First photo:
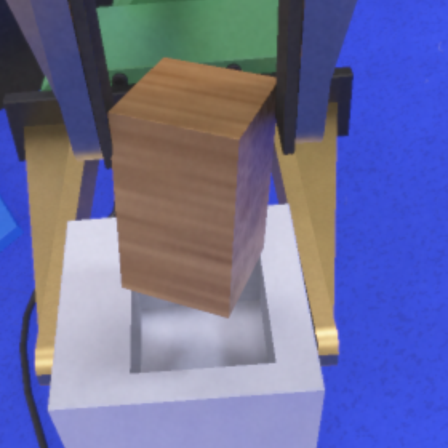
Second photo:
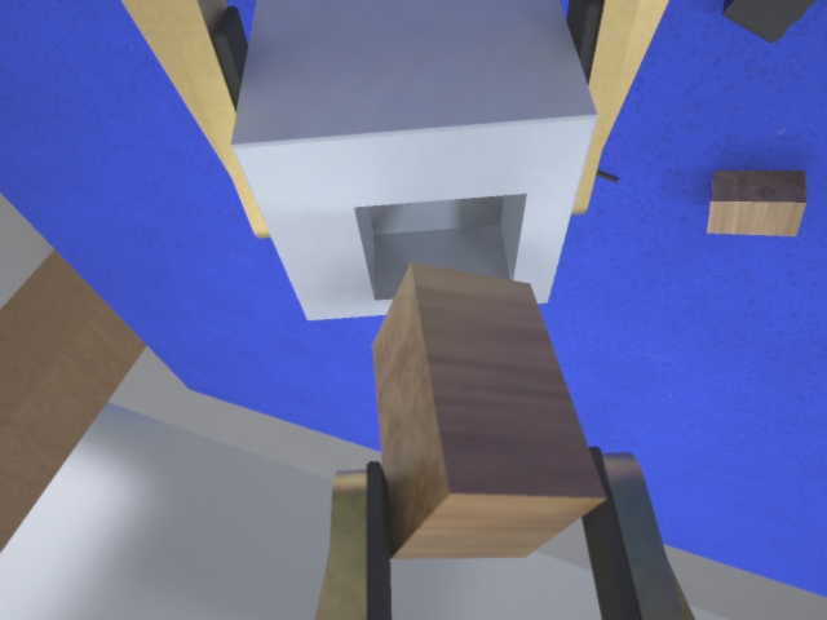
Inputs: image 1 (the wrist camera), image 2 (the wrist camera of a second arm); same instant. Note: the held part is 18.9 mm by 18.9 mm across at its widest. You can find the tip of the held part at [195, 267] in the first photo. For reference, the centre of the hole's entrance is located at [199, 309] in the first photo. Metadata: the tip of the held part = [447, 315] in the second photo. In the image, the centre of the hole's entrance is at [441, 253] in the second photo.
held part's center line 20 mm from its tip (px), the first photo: [196, 170]
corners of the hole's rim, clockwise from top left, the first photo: [131, 262], [260, 252], [276, 363], [129, 373]
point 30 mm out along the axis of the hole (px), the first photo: [187, 192]
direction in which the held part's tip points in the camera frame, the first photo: [-0.01, 0.77, 0.63]
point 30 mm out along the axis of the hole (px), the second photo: [458, 427]
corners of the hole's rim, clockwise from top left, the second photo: [353, 207], [527, 193], [511, 290], [374, 300]
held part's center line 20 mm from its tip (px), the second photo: [472, 431]
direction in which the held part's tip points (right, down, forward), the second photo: [-0.12, -0.75, 0.65]
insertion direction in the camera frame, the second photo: [-0.05, -0.85, 0.53]
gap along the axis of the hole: 12 mm
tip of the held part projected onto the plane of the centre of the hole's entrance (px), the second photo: [441, 253]
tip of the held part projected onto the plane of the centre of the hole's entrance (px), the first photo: [199, 308]

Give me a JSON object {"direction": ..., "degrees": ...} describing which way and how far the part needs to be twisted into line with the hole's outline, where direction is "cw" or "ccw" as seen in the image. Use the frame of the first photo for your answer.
{"direction": "ccw", "degrees": 24}

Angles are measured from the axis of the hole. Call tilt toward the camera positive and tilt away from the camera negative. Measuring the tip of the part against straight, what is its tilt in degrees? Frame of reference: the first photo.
+9°

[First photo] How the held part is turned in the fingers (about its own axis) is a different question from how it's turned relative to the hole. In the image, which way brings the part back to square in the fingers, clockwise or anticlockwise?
anticlockwise

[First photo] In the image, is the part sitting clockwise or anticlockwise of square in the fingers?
clockwise

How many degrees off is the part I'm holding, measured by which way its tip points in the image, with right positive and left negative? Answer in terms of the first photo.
-5°

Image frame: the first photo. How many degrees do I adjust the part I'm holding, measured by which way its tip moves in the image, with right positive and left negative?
5°
